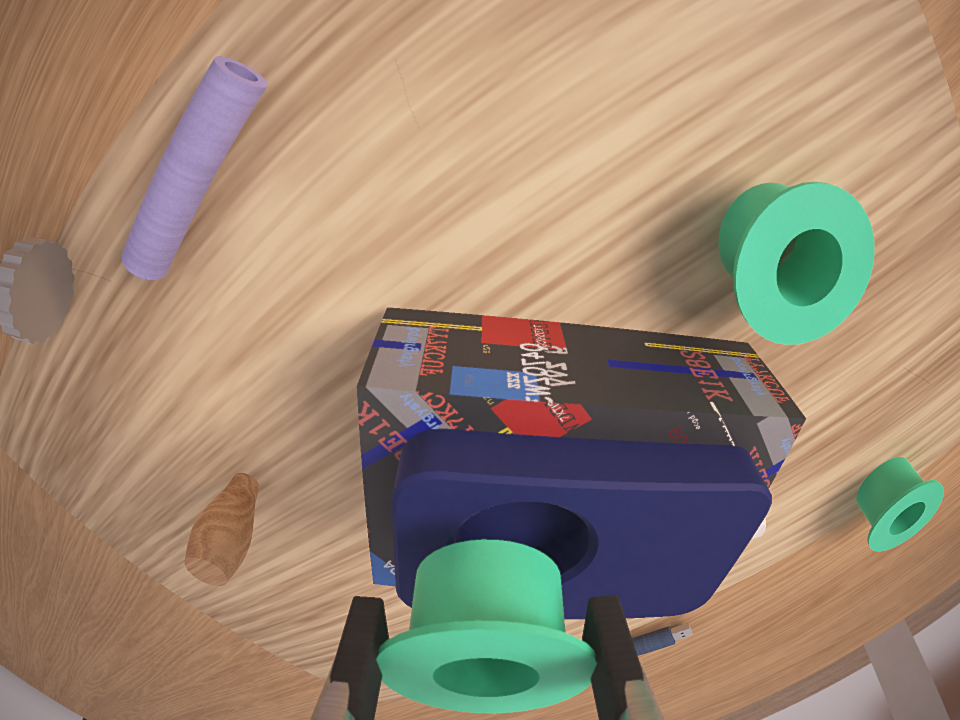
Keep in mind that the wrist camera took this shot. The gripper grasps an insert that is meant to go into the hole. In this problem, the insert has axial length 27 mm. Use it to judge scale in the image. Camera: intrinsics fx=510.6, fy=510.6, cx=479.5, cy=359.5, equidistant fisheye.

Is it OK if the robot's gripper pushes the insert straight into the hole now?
Not yet. Shift the insert 9.3 mm right. Then push it straight in.
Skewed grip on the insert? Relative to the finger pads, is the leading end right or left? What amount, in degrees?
right, 2 degrees
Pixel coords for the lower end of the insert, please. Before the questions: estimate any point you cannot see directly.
[488, 583]
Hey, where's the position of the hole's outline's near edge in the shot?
[523, 507]
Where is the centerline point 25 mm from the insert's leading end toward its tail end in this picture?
[486, 670]
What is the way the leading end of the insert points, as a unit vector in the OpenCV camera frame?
[0.03, -0.52, 0.85]
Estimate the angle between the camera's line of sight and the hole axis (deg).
53 degrees
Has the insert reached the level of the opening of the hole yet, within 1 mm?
no
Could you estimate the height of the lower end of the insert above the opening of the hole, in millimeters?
10.2 mm
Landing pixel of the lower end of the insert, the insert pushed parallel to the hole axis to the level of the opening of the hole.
[488, 552]
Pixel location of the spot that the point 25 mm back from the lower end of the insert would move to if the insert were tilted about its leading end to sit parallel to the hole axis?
[487, 670]
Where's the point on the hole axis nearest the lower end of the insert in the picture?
[524, 582]
